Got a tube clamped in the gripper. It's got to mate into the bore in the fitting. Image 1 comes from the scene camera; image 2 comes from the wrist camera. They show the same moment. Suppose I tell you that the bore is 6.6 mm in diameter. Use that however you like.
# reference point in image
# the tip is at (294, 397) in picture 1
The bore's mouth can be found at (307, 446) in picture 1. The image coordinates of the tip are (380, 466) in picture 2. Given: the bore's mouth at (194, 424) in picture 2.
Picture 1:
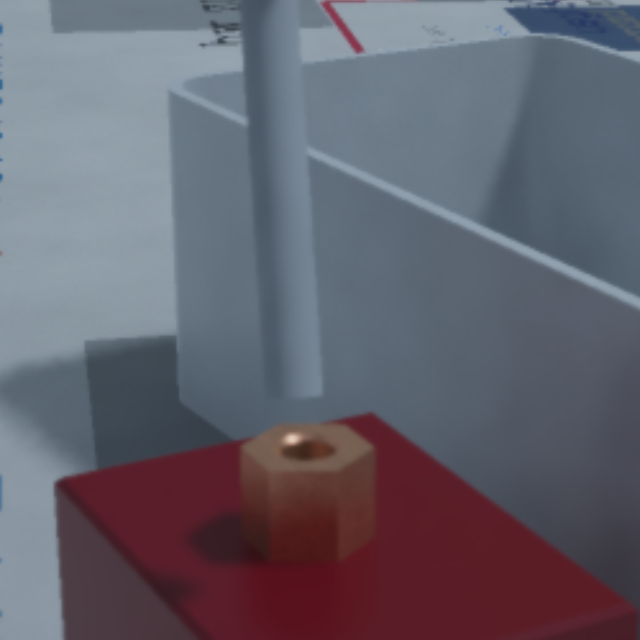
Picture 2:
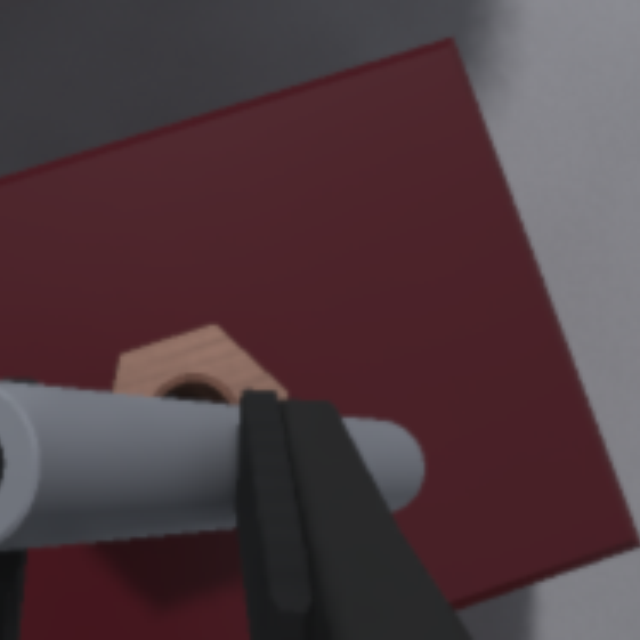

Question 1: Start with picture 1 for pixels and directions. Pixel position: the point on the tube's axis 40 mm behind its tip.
(270, 35)
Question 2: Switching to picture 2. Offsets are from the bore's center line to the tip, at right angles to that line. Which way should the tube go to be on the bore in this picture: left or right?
left
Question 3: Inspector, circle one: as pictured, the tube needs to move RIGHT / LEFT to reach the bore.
Left
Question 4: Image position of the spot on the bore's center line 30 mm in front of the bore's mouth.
(219, 413)
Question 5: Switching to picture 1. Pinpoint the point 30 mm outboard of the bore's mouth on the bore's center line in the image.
(303, 205)
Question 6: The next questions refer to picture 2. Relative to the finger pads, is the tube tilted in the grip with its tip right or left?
Right
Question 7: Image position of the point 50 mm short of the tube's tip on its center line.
(166, 465)
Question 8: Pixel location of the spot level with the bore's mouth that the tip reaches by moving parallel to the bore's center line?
(358, 466)
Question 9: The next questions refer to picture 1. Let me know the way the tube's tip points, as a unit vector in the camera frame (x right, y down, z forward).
[0.06, 1.00, 0.00]
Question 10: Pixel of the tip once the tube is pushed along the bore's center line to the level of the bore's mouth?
(295, 495)
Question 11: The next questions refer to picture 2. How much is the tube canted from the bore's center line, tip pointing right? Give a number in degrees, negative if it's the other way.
20
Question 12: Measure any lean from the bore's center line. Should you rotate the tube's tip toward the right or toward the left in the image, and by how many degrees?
Toward the left, 20°
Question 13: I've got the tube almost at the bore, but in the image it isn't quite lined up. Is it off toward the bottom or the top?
bottom
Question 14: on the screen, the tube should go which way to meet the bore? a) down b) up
b
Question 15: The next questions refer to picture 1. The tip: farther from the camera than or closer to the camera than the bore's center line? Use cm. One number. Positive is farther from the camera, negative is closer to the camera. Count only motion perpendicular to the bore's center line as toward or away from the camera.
-1.32
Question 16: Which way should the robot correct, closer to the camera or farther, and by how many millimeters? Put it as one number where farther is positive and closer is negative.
+13.2 mm
